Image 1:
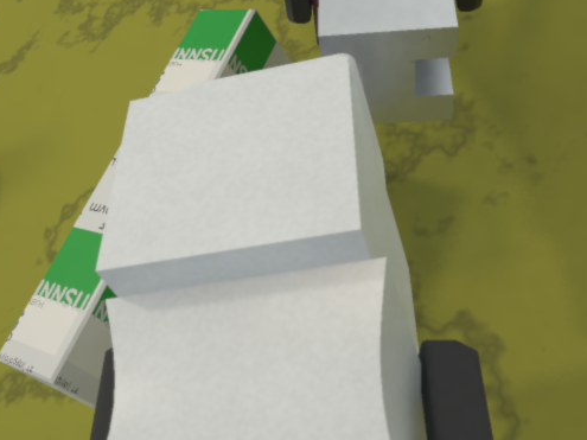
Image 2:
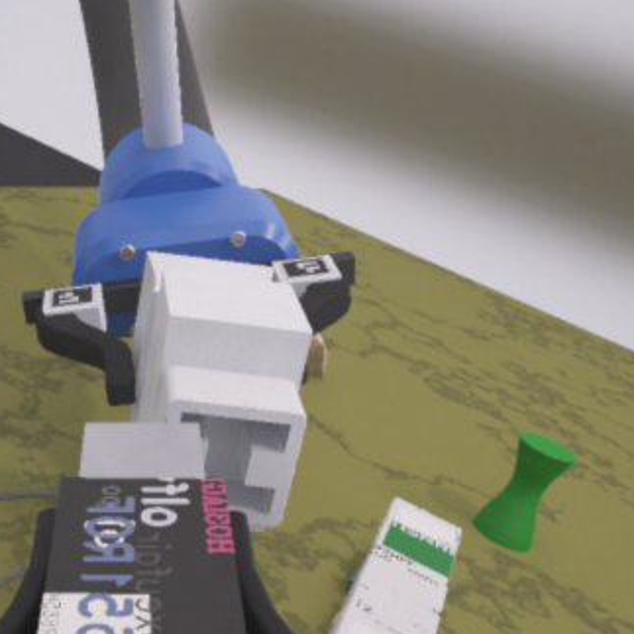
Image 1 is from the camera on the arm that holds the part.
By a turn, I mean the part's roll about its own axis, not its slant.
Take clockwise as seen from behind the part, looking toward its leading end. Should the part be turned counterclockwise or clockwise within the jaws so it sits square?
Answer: clockwise
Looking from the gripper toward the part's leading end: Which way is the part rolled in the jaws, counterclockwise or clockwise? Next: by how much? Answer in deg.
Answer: counterclockwise, 15 deg
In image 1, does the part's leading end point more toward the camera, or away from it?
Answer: away
